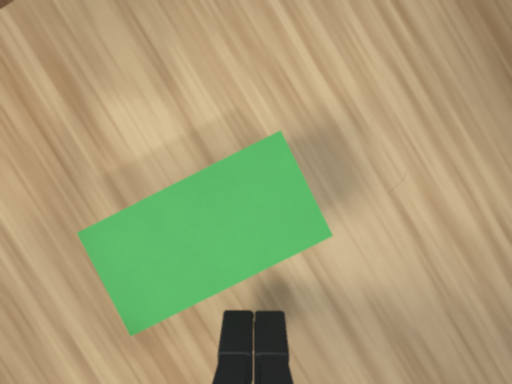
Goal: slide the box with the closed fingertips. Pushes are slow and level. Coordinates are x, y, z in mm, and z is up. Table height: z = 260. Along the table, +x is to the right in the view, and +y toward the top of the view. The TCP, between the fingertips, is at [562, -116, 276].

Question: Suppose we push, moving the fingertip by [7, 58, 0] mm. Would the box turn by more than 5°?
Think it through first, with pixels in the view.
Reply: The push goes from [253, 327] to [272, 170].
In the view, it goes mostly up.
The center of mass is at [214, 224].
The push's line passes right of the center of mass.
Pushing up, right of the center of mass, turns it counterclockwise.
Answer: Yes.

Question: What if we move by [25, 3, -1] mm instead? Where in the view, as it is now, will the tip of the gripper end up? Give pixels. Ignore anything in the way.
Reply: [320, 319]

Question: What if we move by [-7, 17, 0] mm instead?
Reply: [236, 281]
